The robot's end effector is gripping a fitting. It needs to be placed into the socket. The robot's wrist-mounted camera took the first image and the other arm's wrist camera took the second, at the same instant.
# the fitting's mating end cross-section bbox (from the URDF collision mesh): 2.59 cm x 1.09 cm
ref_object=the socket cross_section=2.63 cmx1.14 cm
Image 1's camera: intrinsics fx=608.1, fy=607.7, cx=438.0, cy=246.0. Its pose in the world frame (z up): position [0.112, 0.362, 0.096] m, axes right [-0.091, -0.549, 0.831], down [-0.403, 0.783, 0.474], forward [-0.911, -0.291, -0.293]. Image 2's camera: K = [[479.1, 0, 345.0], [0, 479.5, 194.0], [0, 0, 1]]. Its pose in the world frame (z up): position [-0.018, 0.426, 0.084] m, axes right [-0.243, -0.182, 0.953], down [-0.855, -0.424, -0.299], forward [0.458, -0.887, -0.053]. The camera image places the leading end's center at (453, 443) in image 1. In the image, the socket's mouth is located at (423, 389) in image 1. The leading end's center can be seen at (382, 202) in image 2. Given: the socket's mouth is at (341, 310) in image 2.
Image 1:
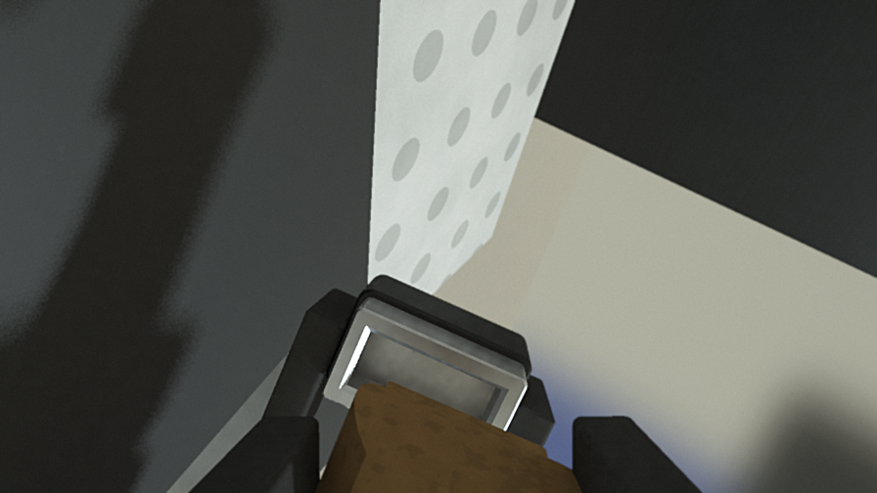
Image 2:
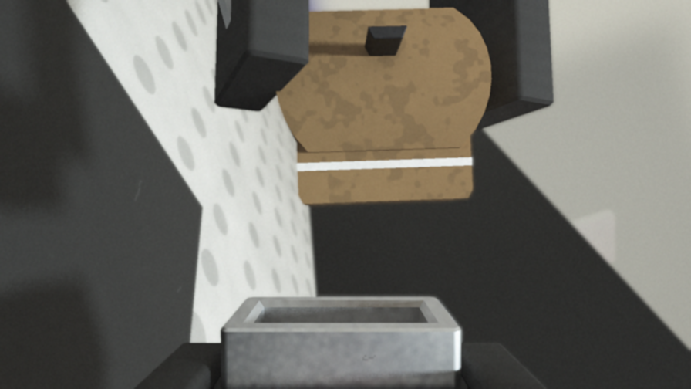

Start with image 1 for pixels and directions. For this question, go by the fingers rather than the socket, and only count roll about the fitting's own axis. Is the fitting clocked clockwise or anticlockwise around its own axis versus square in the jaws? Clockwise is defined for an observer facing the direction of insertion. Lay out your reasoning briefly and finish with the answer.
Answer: Across its leading end, its midline runs from (380, 412) to (527, 475)
Square in the fingers, that would run from (374, 441) to (533, 445)
So it's rolled about 23° clockwise
=> Clockwise
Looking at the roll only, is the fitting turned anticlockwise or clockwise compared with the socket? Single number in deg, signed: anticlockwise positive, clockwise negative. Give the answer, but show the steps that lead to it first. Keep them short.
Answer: Across its leading end, its midline runs from (380, 412) to (527, 475)
Matched to the socket, that would run from (381, 410) to (526, 477)
So it's rolled about 1° anticlockwise
=> +1
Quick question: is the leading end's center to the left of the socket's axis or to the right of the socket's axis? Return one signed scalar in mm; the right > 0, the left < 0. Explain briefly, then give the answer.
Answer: Leading end at (453, 443), socket at (423, 389)
Gap along the axis ≈ 17.1 mm
Pushed straight in, it lands at (457, 399)
Its miss has a component of 36.1 px to the right
Scale that way ≈ 5.5 px/mm
Offset = 36.1 / 5.5 = 6.6 mm
=> +6.6
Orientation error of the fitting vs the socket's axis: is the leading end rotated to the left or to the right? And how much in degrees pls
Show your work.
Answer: Leading end at (453, 443)
10 mm back along its center line: (449, 472)
If it were straight, that would be at (449, 477)
The difference has a component of 1.2 px to the left
At about 7.26 px/mm, that's 1.2 / 7.26 = 0.2 mm
Its rear end leans asin(0.2 / 10) = 1° that way, so its leading end points to the right
=> Right, 1°
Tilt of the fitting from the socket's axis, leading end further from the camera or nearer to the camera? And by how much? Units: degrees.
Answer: Further, 5°
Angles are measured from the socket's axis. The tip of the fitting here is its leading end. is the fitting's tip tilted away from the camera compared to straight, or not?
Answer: yes
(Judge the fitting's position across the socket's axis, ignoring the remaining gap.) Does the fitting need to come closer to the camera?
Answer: Yes.
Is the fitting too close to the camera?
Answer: No.
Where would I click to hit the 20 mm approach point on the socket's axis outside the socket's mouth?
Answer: (409, 440)
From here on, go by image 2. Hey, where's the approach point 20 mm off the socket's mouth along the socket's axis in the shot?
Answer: (341, 183)
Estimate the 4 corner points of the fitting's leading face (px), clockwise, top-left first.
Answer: (302, 203), (468, 198), (451, 200), (306, 205)
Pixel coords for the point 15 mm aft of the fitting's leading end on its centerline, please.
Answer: (378, 108)
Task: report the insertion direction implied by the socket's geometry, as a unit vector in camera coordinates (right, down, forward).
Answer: [0.00, 1.00, 0.03]
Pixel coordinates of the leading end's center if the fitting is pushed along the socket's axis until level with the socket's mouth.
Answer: (382, 309)
